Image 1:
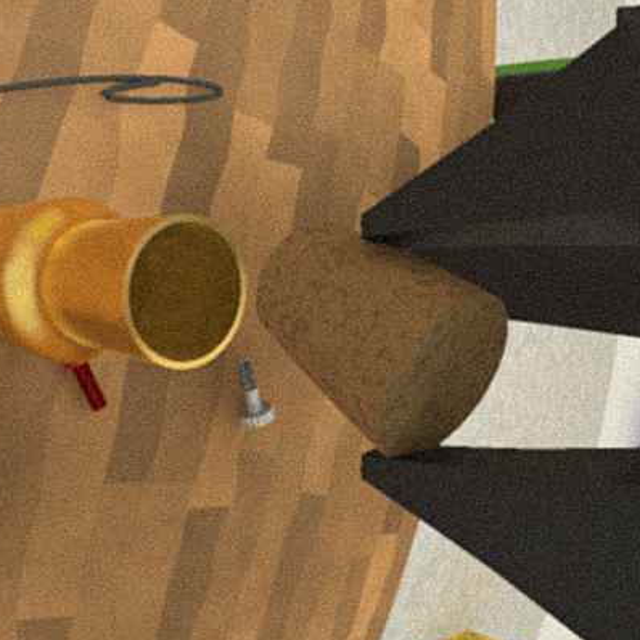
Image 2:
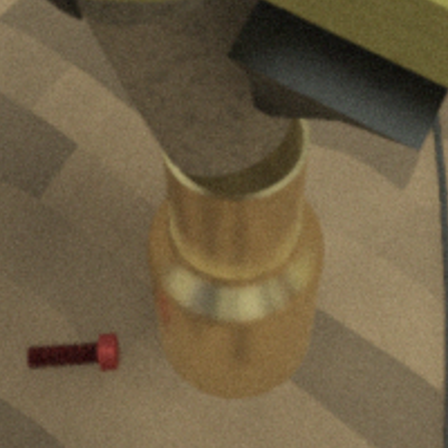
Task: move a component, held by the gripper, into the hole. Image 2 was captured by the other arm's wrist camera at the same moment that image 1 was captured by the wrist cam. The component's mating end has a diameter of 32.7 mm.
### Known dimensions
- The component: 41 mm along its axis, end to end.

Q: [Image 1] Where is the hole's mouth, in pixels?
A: [188, 292]
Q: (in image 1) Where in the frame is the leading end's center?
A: [309, 282]
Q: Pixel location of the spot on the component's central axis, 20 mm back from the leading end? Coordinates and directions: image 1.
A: [369, 324]
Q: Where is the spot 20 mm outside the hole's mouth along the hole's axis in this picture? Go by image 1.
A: [247, 298]
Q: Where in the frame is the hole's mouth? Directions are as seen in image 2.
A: [235, 136]
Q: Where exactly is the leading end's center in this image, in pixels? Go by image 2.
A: [227, 128]
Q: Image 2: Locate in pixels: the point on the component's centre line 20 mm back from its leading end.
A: [198, 57]
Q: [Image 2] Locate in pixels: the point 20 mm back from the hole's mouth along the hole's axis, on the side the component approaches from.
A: [236, 87]
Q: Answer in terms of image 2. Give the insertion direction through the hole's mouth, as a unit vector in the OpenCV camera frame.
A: [0.00, 0.56, 0.83]
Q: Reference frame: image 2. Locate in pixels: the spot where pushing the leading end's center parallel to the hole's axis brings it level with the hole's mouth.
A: [227, 187]
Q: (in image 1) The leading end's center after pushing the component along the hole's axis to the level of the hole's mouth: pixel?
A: [234, 276]
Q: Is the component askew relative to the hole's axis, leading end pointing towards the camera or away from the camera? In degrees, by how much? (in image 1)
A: 5 degrees away
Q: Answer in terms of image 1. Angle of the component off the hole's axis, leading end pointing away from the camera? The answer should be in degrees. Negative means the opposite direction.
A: 5
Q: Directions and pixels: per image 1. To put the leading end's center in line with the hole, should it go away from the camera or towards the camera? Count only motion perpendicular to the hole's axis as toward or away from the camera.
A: towards
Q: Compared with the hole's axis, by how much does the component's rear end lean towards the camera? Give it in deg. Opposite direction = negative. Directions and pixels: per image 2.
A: -15
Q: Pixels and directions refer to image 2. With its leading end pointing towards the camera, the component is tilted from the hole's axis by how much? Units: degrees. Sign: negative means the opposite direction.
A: 15
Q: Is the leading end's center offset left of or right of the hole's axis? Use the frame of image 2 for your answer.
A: left
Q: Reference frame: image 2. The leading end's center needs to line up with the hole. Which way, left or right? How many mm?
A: 2.0 mm right
